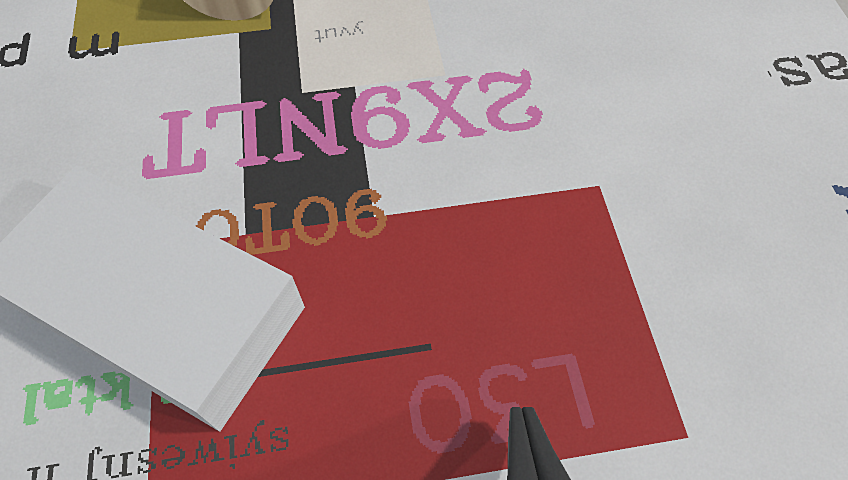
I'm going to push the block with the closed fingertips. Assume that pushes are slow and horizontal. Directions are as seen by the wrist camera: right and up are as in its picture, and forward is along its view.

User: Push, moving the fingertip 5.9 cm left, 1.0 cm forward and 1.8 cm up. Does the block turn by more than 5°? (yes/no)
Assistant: no
